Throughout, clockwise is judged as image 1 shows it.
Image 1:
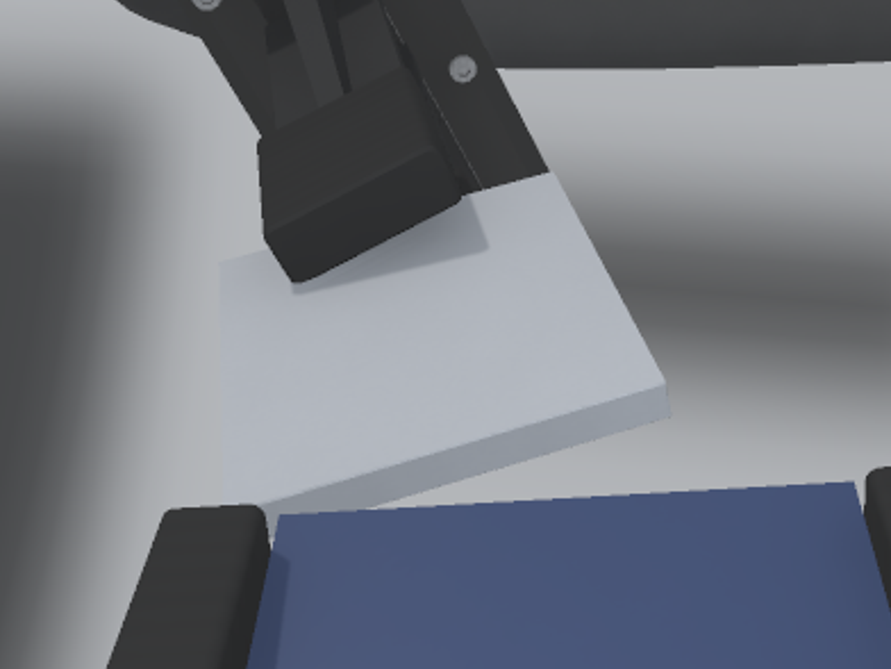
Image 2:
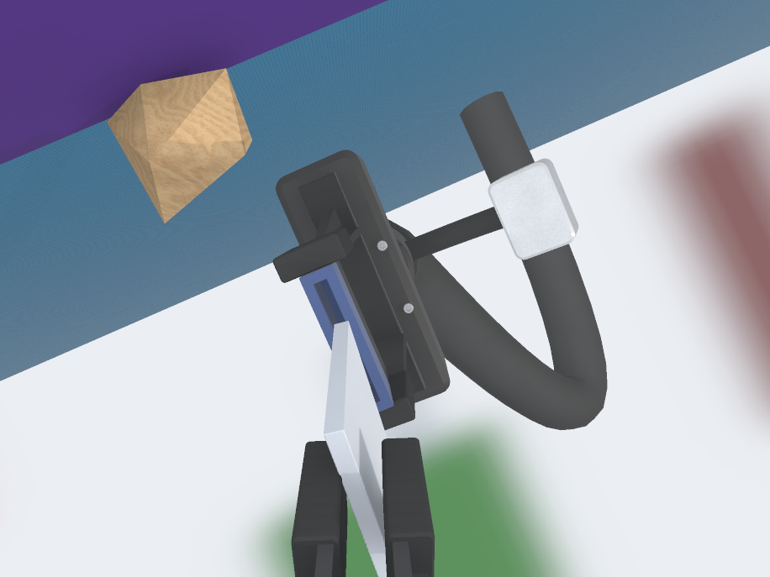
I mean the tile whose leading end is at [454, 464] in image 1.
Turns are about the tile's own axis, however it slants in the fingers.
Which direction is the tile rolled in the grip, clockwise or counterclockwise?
Clockwise
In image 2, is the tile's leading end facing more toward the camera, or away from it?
Away
